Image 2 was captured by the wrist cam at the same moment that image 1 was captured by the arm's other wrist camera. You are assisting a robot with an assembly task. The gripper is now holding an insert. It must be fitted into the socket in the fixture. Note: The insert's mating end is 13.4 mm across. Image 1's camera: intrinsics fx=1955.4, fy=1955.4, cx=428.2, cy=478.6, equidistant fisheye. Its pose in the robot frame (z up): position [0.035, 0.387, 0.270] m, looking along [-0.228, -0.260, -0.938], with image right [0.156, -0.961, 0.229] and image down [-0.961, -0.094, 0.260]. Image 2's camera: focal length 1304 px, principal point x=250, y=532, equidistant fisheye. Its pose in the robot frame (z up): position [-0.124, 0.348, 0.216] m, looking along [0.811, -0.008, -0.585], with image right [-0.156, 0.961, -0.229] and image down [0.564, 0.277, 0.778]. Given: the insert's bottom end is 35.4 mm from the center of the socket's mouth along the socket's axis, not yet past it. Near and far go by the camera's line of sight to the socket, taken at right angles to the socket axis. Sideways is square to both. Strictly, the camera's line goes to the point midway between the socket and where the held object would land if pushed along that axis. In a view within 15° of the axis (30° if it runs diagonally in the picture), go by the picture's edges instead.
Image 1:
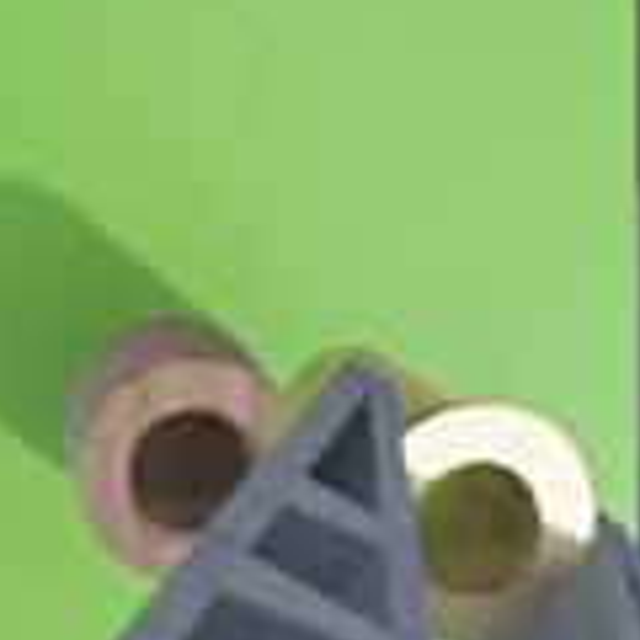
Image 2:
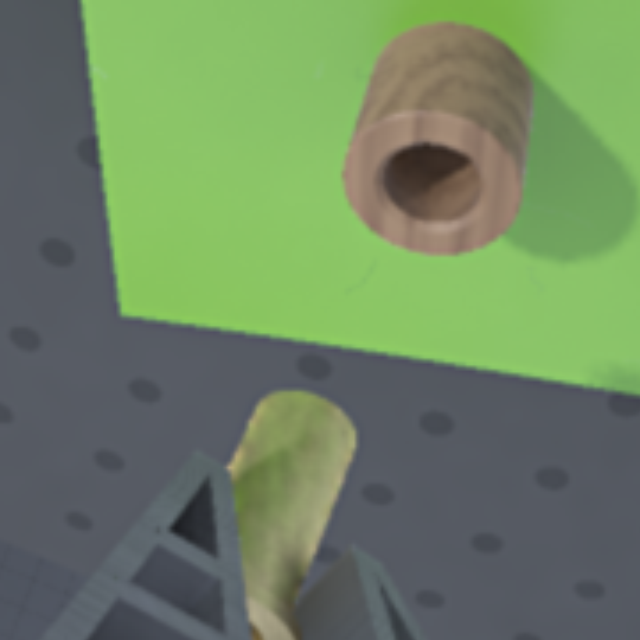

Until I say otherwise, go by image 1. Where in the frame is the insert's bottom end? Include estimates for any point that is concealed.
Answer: x=348, y=420
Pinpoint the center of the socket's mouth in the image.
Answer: x=193, y=474
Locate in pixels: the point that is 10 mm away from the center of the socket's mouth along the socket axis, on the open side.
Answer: x=204, y=499
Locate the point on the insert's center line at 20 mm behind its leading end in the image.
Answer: x=421, y=482
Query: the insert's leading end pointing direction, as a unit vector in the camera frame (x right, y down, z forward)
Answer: [-0.32, -0.27, 0.91]
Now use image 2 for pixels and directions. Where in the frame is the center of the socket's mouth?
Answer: x=431, y=188
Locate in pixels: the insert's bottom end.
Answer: x=305, y=429
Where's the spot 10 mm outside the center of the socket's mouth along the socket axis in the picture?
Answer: x=421, y=233
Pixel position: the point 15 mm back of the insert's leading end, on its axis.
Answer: x=268, y=517
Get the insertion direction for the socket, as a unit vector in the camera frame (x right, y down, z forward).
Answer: [0.23, -0.78, 0.59]
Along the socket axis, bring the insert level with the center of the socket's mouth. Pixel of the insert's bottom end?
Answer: x=354, y=251
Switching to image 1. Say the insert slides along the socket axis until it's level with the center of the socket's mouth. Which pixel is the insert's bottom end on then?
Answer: x=283, y=341
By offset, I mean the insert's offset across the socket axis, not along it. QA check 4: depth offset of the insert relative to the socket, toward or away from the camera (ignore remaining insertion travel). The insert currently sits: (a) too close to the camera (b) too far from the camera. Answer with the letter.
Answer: a
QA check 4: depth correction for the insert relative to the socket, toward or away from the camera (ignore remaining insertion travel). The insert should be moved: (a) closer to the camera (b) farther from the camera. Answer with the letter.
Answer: b
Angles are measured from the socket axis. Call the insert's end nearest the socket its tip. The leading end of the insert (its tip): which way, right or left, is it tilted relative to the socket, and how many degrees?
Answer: Left, 4°
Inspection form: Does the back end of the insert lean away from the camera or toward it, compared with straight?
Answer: The back end leans 3° away from the camera.
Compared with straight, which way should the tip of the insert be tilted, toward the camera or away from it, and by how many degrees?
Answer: Away from the camera, 3°
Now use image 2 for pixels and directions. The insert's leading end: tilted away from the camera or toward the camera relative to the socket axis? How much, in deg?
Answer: 0°
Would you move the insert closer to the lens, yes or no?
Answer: Yes
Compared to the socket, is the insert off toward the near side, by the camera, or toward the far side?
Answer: Toward the far side, 15 mm.
